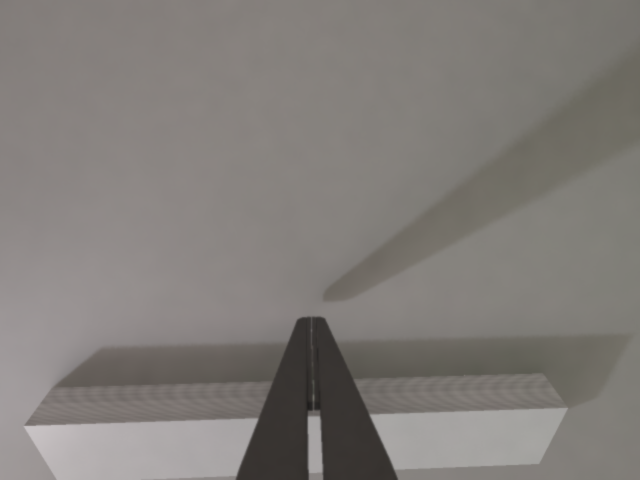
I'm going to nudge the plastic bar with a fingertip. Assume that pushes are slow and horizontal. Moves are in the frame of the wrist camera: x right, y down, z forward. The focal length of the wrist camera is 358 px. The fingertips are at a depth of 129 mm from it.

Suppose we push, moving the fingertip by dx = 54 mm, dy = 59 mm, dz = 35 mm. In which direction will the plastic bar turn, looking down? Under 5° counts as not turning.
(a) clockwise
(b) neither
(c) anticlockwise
a
